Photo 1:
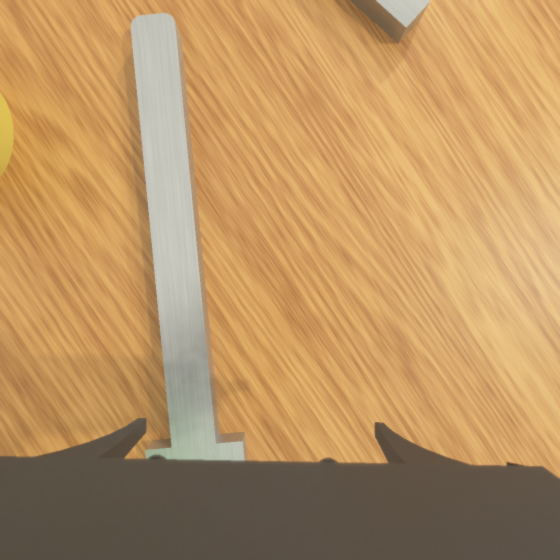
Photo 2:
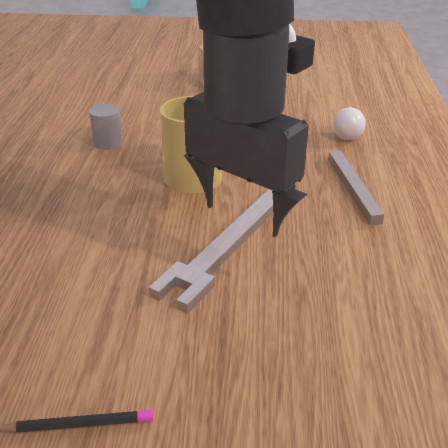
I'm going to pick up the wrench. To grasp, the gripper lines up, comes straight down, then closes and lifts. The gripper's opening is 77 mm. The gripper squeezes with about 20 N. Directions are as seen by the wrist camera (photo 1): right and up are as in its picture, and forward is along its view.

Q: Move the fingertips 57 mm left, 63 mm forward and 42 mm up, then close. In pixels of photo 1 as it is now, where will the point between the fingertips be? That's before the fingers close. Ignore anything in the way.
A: (148, 295)

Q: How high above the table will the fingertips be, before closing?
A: 9 mm

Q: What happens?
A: It's held firmly, and lifts cleanly.
